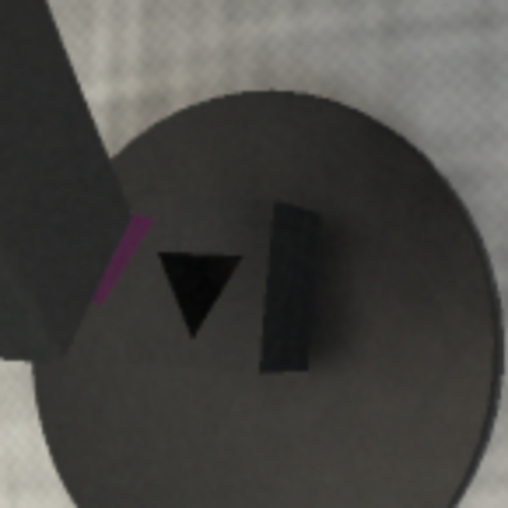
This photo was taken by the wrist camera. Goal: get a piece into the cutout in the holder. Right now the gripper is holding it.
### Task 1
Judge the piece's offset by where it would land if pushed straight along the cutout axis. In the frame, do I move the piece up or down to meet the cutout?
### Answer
down
